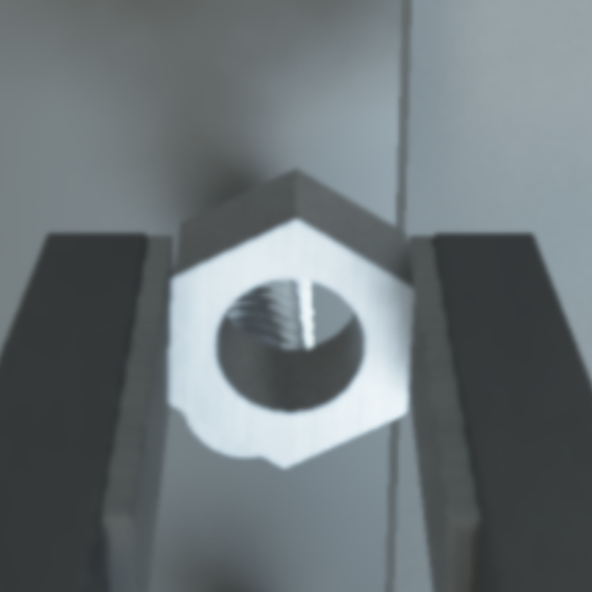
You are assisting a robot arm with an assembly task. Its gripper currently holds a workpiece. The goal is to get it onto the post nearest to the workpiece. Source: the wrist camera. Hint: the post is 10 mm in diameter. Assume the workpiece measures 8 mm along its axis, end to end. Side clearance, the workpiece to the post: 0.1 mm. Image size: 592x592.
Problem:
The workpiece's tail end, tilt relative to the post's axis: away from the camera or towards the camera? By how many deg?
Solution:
0.0°
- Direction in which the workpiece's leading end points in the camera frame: [0.00, -0.26, 0.97]

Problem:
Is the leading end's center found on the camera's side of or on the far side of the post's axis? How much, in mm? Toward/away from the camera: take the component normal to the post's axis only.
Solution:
11 mm to the camera's side

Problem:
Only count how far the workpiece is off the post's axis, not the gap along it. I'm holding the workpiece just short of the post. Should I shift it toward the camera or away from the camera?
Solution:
I should shift it away from the camera.
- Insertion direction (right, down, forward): [0.00, -0.26, 0.97]
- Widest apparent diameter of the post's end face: 129 px
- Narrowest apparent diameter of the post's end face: 114 px
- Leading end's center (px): (290, 284)
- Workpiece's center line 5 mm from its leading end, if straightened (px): (290, 320)
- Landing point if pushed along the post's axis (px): (290, 273)
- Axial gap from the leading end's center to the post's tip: 2 mm
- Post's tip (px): (245, 402)
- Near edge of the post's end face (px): (246, 345)
